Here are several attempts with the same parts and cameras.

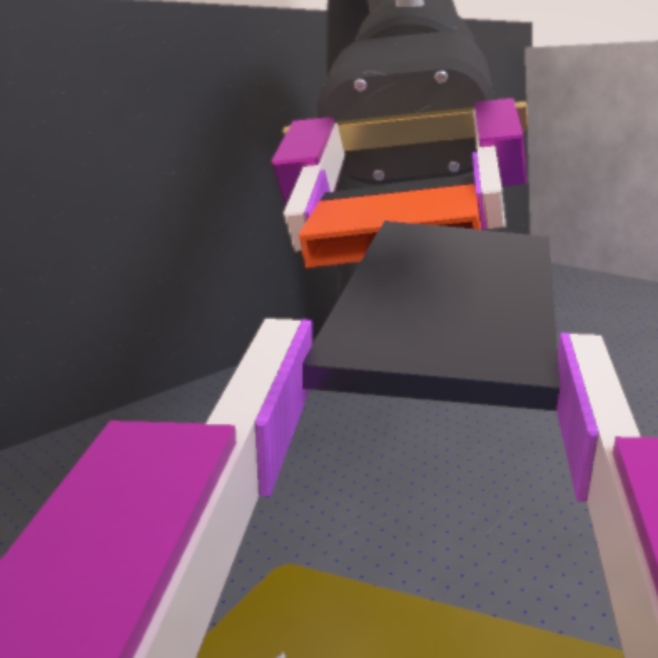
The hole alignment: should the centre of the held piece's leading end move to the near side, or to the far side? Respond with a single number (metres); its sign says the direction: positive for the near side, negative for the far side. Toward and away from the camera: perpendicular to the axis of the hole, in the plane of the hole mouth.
-0.0068
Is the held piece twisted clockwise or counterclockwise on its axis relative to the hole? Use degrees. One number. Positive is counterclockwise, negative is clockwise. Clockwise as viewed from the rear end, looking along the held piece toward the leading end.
-11.2
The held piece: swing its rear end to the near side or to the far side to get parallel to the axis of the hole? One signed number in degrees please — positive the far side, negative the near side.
-1.3

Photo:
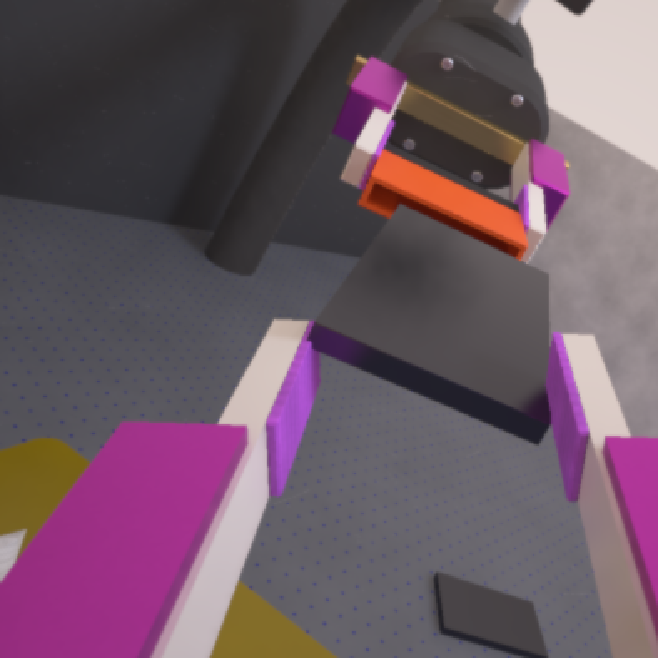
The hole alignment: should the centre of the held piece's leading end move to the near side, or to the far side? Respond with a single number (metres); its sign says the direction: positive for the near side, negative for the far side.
0.0015
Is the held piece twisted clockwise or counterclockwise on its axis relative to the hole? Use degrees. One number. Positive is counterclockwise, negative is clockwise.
1.4
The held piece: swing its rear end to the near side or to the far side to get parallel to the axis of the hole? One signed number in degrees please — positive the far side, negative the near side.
1.9

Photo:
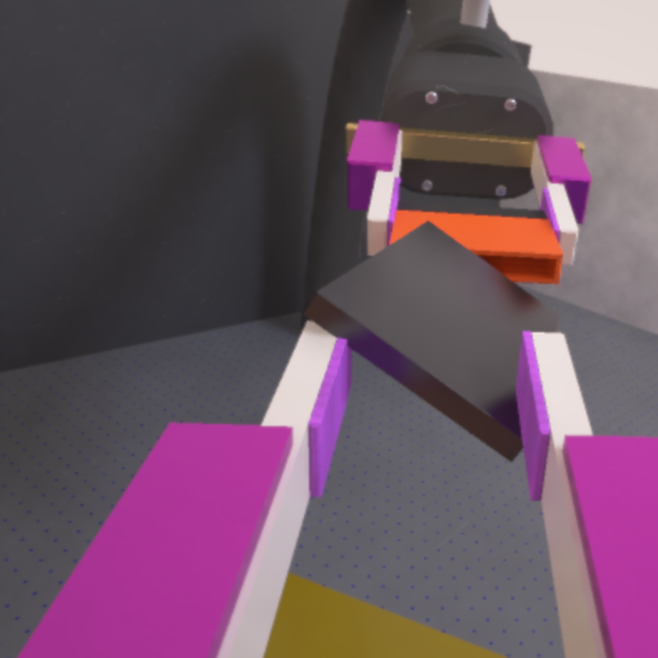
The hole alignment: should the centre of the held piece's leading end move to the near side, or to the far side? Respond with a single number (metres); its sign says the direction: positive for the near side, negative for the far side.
-0.0002
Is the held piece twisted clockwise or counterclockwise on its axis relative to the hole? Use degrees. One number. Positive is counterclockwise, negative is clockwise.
-29.6
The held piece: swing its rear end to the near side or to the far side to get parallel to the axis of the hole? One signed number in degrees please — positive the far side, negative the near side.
11.1
